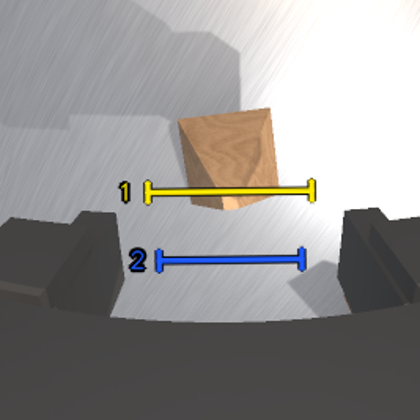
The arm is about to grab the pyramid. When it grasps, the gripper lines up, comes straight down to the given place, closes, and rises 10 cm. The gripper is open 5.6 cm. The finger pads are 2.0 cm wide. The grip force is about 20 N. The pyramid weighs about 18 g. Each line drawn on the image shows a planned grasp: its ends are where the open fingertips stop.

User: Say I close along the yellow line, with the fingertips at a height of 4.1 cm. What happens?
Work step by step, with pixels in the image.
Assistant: Open fingertips: [147, 192] and [311, 190]
Way in: clear.
The fingers overlap it by 0.7 cm from their tips.
Width at the pads: 0.8 cm
Once gripped, the pads press on it about 20° from head-on.
Weight: about 18 g
Center of mass: [229, 168], 0.0 cm horizontally from the middle of where it's gripped
The pads can hold that.
Answer: It's held firmly, and lifts cleanly.
